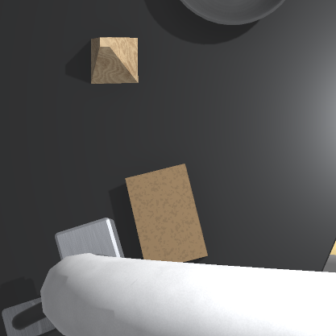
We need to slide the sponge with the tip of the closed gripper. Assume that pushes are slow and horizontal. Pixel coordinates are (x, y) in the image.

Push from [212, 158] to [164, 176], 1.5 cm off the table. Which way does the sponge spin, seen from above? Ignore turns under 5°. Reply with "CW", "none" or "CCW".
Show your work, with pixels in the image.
In the image, it goes mostly left.
The center of mass is at [167, 217].
The push's line passes above the center of mass.
Pushing left, above the center of mass, turns it counterclockwise.
Answer: CCW
